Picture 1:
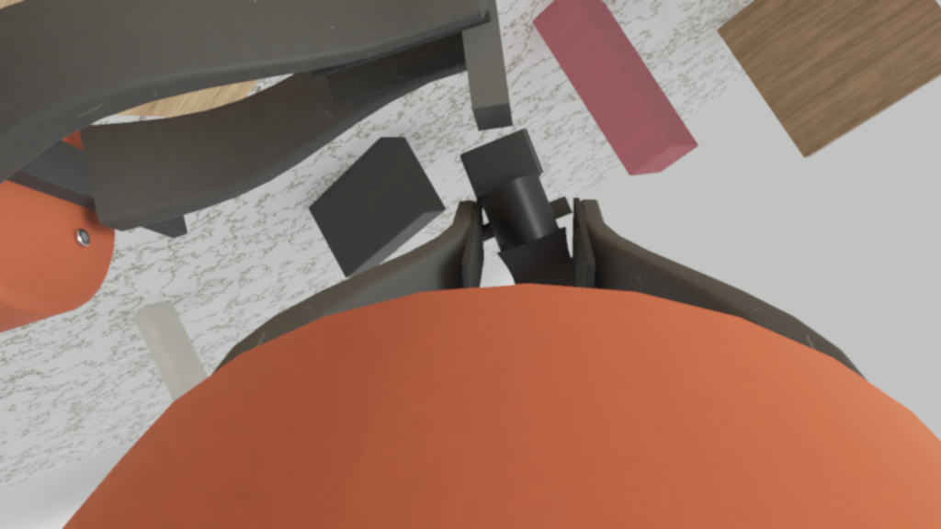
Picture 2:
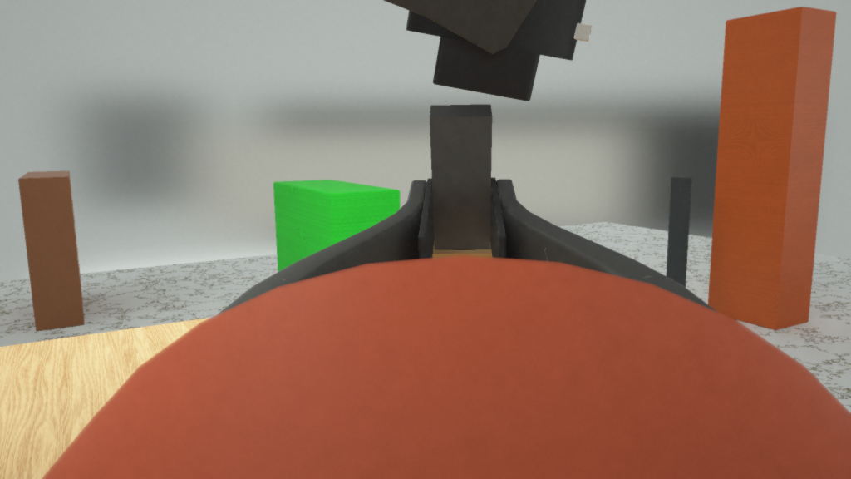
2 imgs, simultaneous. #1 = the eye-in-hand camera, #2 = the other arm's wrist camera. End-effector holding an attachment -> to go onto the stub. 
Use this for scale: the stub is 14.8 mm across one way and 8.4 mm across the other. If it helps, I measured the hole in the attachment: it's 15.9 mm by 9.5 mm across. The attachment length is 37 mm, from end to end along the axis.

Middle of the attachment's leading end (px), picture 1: (492, 147)
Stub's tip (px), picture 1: (493, 117)
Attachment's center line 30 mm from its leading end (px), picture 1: (540, 267)
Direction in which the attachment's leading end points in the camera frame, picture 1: [-0.37, -0.93, -0.03]
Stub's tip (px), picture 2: (460, 110)
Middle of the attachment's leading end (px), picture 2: (480, 90)
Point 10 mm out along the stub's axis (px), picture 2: (460, 69)
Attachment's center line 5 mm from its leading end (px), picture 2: (484, 68)
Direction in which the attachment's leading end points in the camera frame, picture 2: [-0.17, 0.94, 0.31]
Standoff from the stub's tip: 5.4 mm
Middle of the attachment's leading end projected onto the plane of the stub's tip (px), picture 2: (480, 112)
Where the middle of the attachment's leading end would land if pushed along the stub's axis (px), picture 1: (489, 125)
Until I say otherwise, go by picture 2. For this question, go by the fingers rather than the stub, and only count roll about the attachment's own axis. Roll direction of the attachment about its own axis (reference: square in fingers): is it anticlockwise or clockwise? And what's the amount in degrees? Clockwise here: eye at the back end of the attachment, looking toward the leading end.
Clockwise, 3°
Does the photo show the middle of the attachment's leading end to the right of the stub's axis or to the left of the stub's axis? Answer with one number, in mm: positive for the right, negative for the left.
4.7
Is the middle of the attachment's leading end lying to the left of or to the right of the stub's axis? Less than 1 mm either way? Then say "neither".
Right
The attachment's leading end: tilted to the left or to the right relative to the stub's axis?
Left
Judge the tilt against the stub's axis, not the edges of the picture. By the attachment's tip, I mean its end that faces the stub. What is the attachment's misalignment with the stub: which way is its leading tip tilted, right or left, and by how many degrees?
Left, 11 degrees
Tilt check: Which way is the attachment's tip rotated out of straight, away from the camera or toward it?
The tip is rotated 14° toward the camera.
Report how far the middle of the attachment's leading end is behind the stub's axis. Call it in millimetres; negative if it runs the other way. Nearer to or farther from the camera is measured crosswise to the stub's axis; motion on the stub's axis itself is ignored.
-1.1
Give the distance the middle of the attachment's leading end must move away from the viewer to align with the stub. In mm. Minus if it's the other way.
1.1
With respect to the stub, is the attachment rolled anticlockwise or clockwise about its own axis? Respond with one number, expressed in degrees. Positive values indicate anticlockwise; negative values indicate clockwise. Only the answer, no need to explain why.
-2
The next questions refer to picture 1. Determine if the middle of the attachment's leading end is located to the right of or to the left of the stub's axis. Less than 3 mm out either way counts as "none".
none
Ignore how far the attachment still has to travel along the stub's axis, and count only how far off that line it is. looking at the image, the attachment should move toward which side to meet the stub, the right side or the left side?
the right side
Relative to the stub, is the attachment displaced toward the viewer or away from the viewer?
Away from the viewer
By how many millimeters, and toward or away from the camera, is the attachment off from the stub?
4.7 mm away from the camera.
